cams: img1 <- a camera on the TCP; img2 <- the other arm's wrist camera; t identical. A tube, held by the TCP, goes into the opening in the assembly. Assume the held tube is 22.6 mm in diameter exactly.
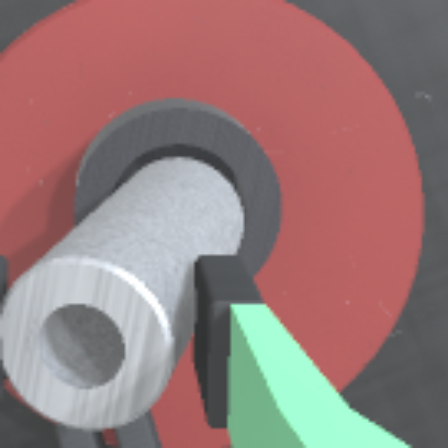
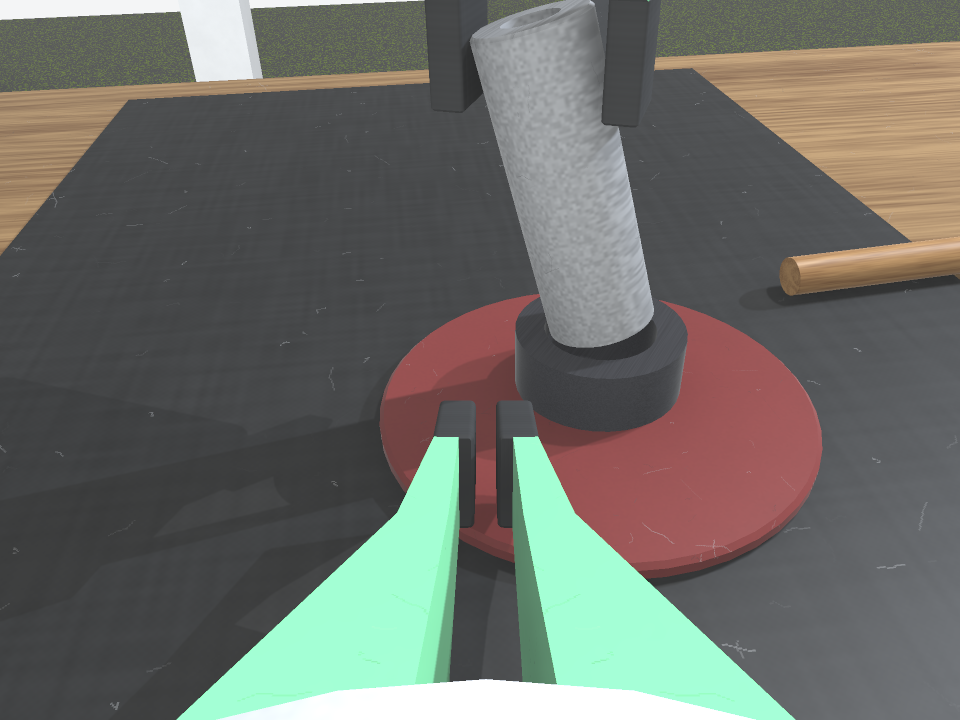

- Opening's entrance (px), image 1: (177, 211)
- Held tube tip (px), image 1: (179, 220)
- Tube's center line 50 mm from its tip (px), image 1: (106, 314)
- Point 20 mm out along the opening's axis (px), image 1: (186, 239)
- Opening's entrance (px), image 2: (600, 328)
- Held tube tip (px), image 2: (600, 318)
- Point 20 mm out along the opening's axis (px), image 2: (606, 245)
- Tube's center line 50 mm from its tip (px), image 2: (546, 86)
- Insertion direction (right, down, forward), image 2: [0.02, 0.82, 0.57]
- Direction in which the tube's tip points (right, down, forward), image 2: [0.27, 0.82, 0.50]
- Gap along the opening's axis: 3.1 mm
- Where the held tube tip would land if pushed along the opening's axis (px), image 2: (600, 330)
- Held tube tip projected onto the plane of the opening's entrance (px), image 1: (178, 216)
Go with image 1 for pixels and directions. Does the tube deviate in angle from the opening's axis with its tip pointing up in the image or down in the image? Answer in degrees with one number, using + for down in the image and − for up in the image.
-1
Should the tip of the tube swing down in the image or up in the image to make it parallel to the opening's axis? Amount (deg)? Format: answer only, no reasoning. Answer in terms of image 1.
Down, 1°
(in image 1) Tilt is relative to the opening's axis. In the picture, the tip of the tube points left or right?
right
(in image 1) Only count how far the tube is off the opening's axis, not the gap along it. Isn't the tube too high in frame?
No
